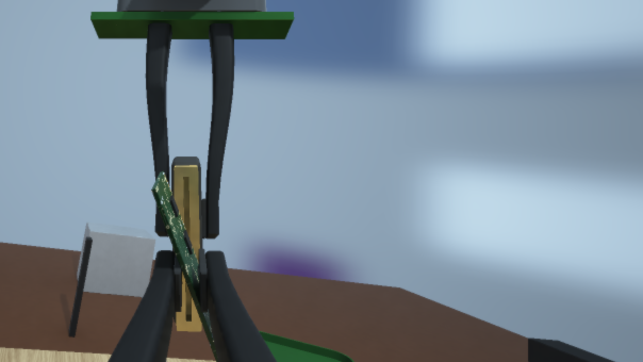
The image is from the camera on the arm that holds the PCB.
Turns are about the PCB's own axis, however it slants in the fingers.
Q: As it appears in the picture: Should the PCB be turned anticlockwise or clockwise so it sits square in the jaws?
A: Clockwise

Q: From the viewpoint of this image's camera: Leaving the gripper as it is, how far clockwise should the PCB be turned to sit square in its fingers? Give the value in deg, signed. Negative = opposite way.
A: +20

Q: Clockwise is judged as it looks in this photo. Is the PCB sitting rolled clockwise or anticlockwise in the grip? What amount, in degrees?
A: Anticlockwise, 20 degrees
